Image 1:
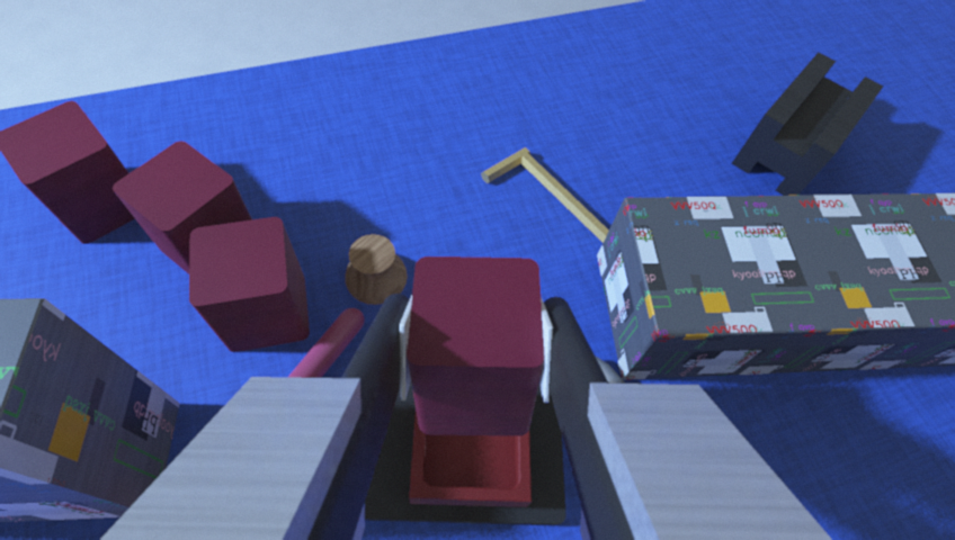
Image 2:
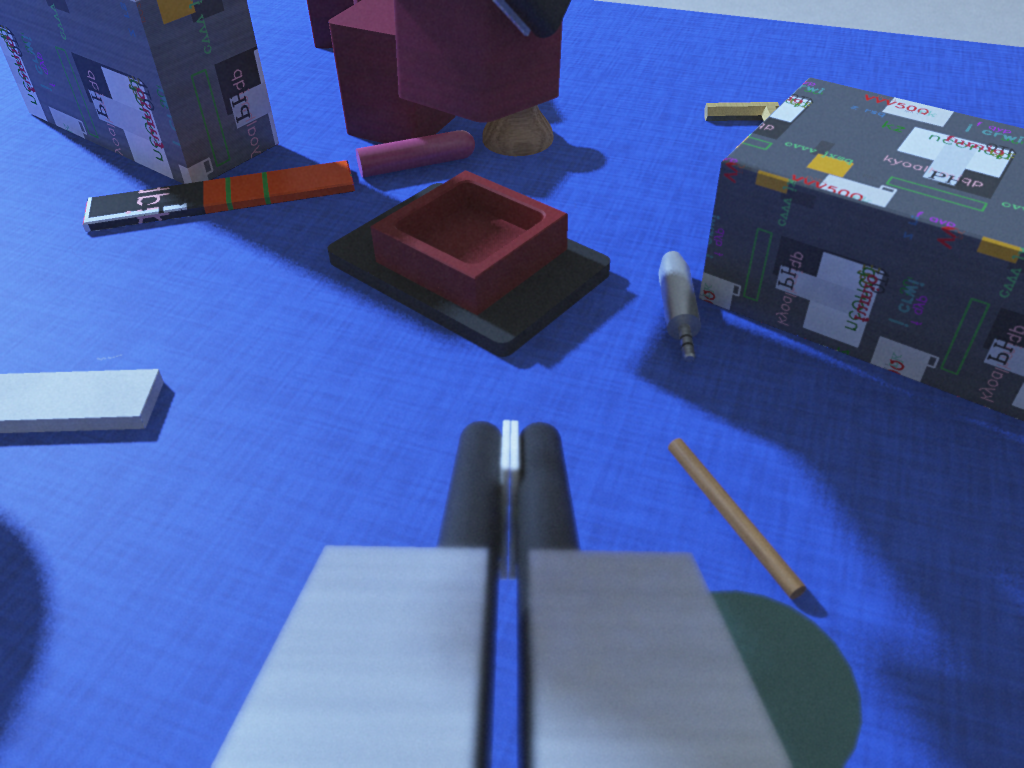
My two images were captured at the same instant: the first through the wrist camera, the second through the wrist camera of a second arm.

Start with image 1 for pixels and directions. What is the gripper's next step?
Tilt the gripped piece's rear end 3° right and 8° down in the image, pivoting on its leading end. Move the gripped piece 1 mm right and 9 mm down in the image. Then slide it straight in.
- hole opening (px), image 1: x=472, y=437
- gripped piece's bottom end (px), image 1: x=475, y=384
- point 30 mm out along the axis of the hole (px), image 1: x=477, y=415
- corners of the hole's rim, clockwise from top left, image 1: x=428, y=390, x=517, y=394, x=519, y=488, x=422, y=485
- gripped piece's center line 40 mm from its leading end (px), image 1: x=476, y=318
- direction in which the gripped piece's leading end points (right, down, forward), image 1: [-0.01, 0.61, 0.79]
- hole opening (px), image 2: x=469, y=219
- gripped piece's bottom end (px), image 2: x=479, y=95
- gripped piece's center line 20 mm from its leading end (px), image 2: x=479, y=22
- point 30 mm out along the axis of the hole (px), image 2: x=464, y=130
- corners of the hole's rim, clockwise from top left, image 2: x=390, y=224, x=466, y=178, x=548, y=214, x=473, y=265
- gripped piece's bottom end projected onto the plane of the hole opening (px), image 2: x=484, y=206
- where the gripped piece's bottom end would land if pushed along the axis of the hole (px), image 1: x=469, y=415
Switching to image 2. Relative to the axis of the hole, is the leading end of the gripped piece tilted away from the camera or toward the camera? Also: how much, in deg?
toward, 8°
